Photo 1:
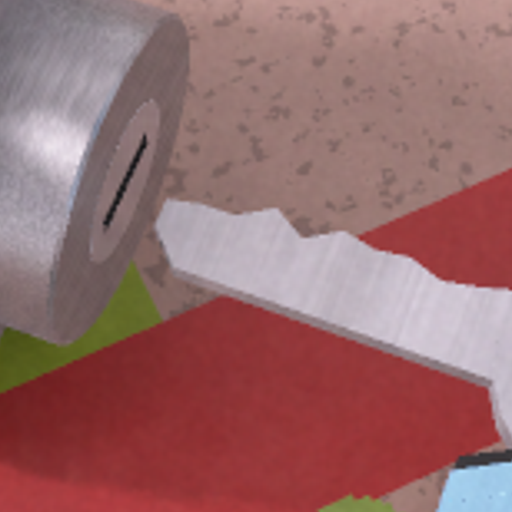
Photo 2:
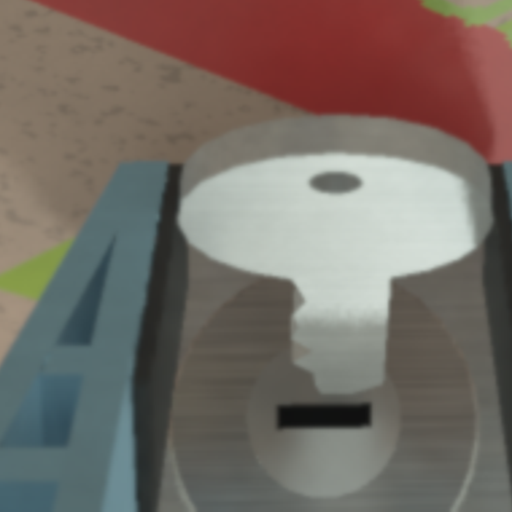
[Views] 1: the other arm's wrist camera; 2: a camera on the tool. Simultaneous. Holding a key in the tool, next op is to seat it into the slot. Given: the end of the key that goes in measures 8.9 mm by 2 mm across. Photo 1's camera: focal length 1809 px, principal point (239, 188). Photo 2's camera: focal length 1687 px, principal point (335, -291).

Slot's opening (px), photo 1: (125, 181)
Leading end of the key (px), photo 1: (161, 216)
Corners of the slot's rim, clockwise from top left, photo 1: (145, 131), (146, 143), (104, 233), (102, 221)
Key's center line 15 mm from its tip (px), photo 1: (324, 274)
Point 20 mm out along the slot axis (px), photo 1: (344, 258)
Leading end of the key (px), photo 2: (335, 383)
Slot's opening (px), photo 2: (323, 416)
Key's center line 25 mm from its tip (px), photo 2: (335, 287)
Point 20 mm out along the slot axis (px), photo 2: (322, 345)
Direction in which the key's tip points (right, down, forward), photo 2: [0.00, 0.64, 0.77]
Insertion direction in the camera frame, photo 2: [0.00, 0.64, 0.77]
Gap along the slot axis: 3.7 mm
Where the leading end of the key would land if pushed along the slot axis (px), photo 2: (335, 396)
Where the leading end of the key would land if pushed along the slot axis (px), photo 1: (121, 202)
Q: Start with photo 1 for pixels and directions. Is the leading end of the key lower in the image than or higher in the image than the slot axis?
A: Lower
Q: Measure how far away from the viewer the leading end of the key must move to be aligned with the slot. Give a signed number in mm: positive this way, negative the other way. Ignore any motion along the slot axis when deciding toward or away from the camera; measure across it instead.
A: -1.3
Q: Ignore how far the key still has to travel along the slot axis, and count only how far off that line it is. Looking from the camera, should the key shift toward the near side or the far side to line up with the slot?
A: Near side
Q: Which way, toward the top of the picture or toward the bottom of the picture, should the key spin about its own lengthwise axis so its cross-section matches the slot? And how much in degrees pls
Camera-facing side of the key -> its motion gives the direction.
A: 1° down
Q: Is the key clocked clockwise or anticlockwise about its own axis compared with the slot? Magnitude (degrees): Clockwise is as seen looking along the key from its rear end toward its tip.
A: 1° clockwise
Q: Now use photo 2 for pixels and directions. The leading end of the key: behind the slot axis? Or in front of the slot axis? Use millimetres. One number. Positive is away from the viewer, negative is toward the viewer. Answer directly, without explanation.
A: +1.9
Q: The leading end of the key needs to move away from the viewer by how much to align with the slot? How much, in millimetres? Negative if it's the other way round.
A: -1.9
